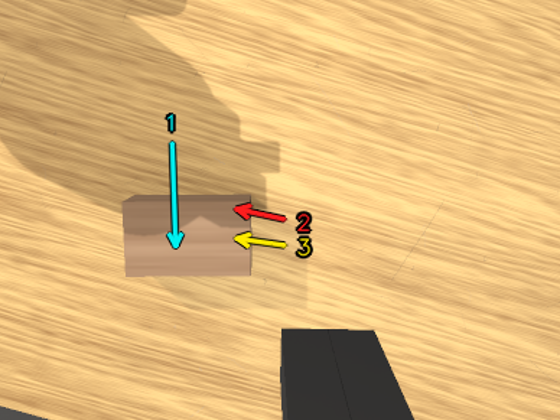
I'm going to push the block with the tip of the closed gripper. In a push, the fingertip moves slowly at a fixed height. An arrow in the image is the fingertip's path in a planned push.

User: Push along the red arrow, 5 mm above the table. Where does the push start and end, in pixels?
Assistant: From (283, 219) to (237, 209)

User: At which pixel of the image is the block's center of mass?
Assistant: (190, 234)

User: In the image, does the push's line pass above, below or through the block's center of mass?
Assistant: Above it

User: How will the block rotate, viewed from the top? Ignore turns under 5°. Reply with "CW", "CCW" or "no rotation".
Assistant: CCW
